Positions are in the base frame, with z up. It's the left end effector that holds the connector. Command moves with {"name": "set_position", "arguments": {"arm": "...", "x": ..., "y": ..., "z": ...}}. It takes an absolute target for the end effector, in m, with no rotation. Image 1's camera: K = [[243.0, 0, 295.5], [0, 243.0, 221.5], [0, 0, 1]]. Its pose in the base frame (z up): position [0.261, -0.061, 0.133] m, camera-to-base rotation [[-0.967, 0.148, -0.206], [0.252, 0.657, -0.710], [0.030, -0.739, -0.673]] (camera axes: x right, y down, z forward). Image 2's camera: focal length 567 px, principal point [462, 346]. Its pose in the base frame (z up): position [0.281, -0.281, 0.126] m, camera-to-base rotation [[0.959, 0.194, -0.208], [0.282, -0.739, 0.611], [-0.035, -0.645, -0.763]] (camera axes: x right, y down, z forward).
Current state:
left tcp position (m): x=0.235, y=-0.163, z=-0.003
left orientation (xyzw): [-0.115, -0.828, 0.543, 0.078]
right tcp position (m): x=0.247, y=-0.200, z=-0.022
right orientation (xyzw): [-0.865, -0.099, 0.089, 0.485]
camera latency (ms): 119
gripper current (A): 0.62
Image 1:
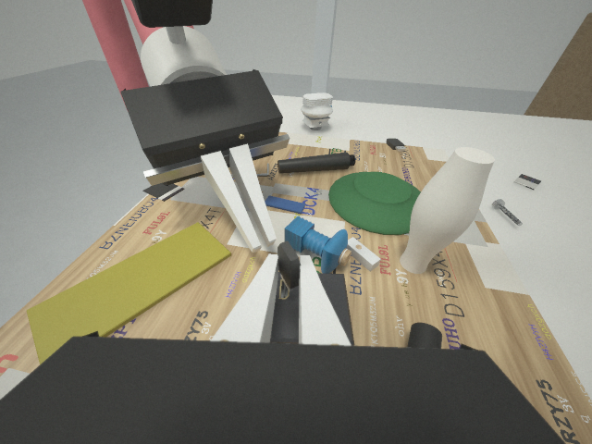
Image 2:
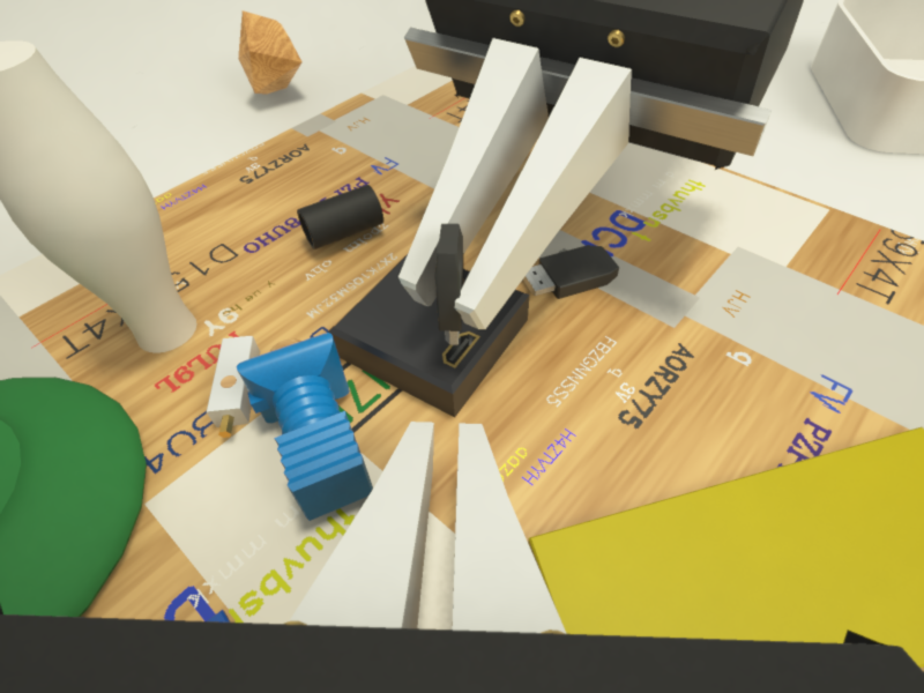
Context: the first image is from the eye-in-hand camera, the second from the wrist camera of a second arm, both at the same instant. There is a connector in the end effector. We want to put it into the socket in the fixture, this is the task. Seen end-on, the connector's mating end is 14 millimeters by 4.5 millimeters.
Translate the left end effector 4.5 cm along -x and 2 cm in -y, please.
{"name": "set_position", "arguments": {"arm": "left", "x": 0.190, "y": -0.183, "z": -0.003}}
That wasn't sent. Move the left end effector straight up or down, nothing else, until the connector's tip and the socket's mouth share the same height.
{"name": "set_position", "arguments": {"arm": "left", "x": 0.235, "y": -0.163, "z": -0.011}}
